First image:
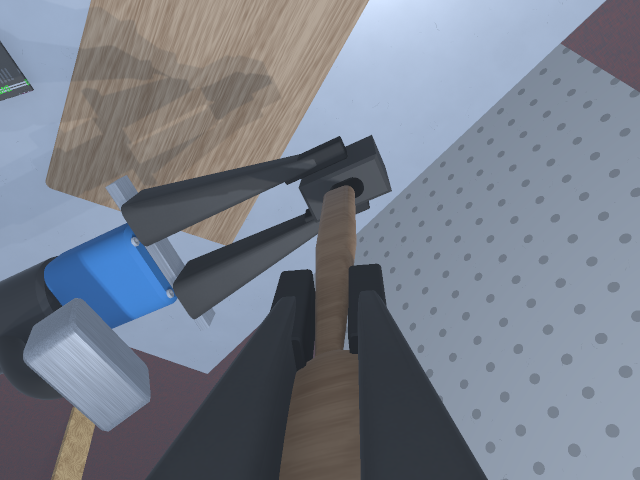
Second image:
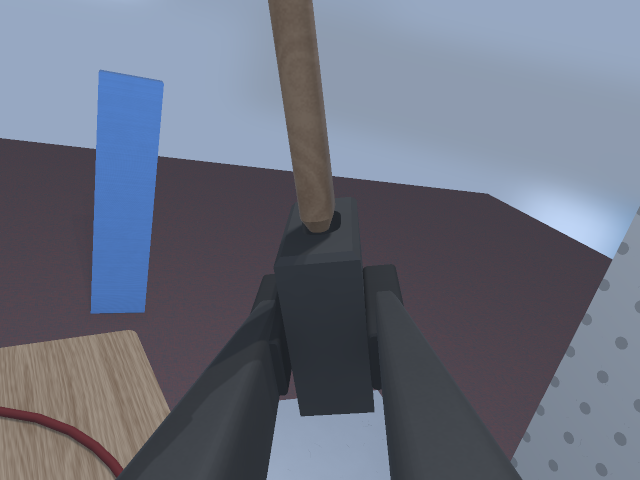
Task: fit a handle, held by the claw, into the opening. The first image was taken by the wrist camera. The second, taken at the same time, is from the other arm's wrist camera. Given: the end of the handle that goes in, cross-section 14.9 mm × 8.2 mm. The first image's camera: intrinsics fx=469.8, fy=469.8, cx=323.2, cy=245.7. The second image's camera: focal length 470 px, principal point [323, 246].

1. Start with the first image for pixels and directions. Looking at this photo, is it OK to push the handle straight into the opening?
Not yet. Turn the handle 3 degrees counterclockwise, as seen from its rear end. Shift the handle 3.4 mm right and 1.5 mm closer to the camera. Then guide it straight in.
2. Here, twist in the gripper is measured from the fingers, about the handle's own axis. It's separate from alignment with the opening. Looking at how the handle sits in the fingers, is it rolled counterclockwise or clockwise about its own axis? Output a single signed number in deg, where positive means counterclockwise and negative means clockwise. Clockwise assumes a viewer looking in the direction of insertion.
+16
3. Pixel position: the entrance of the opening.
[346, 190]
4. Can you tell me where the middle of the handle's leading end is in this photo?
[339, 193]
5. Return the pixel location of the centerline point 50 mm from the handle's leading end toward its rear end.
[336, 235]
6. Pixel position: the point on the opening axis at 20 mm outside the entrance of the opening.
[346, 204]
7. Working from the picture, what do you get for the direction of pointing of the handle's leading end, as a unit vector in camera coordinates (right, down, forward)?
[0.05, -0.41, 0.91]
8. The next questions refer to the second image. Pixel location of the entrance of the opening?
[321, 221]
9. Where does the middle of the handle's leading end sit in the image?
[320, 225]
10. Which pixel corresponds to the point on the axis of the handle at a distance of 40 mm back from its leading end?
[298, 55]
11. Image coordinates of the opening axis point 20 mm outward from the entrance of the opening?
[311, 145]
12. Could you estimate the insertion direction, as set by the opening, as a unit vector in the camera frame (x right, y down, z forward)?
[0.12, 0.90, 0.42]
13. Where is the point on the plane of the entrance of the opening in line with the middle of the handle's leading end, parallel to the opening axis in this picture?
[320, 227]
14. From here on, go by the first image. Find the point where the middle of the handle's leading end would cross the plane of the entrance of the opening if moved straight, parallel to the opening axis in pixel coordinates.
[339, 193]
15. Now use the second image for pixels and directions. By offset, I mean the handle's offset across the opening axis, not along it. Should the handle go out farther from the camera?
Yes
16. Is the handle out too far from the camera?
No
